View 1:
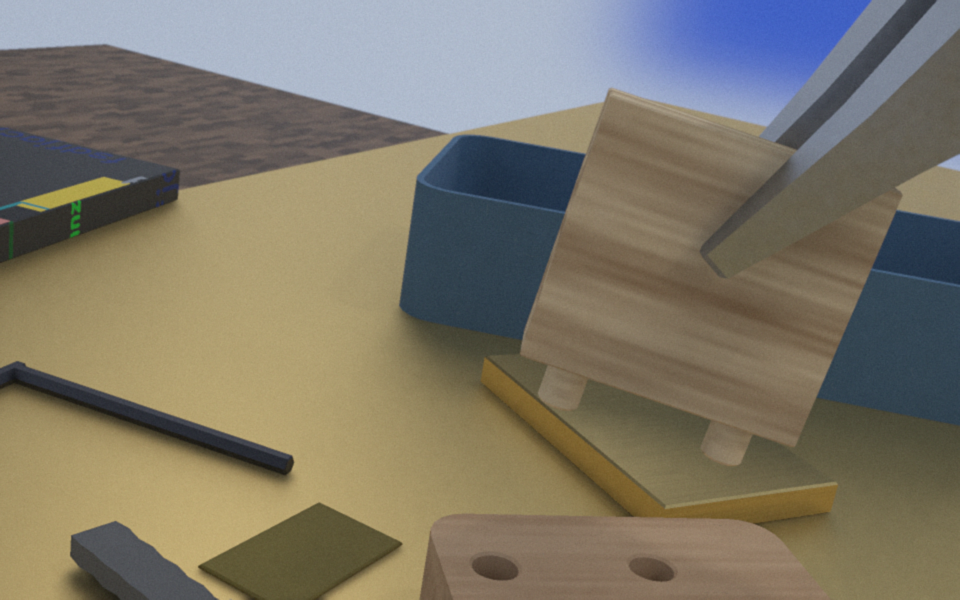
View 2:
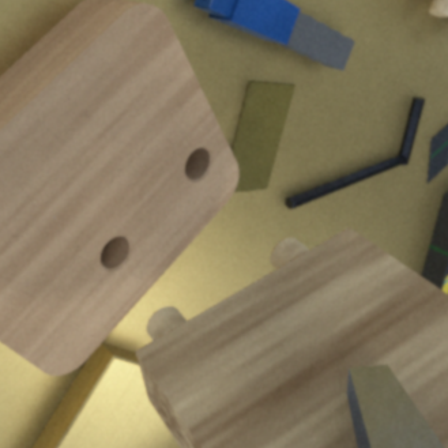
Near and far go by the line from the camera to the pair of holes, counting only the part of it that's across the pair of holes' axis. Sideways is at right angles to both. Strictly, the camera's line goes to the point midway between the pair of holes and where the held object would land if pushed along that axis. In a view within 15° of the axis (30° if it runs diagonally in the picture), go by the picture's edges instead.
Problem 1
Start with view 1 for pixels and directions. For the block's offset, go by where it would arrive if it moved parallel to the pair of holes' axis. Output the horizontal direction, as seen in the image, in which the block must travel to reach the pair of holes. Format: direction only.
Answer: left
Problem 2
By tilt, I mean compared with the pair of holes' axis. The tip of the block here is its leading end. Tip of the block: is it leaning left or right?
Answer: Left.
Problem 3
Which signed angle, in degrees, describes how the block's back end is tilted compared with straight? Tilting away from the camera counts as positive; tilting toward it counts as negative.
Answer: +4°
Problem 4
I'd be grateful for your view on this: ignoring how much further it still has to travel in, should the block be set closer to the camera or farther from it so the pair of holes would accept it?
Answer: closer
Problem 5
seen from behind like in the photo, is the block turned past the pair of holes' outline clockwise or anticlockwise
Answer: clockwise
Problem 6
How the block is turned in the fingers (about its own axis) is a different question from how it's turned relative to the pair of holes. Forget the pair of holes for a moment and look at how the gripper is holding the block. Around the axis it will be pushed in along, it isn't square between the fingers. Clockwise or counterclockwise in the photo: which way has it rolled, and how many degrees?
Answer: clockwise, 2 degrees
